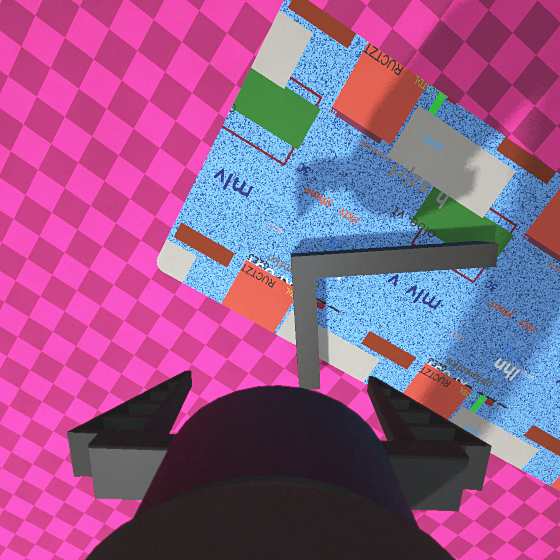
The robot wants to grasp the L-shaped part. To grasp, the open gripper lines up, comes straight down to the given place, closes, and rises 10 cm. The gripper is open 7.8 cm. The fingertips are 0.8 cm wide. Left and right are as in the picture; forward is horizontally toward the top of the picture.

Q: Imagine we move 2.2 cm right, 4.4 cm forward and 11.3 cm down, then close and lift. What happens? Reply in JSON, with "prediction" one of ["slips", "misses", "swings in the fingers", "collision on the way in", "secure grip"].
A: {"prediction": "collision on the way in"}

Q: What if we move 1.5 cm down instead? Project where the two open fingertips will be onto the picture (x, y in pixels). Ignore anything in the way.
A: (201, 362) and (359, 366)

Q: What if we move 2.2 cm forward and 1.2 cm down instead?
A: (197, 321) and (363, 326)

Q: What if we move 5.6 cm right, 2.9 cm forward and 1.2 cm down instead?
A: (315, 308) and (485, 313)

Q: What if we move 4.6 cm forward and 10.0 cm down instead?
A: (230, 250) and (333, 253)
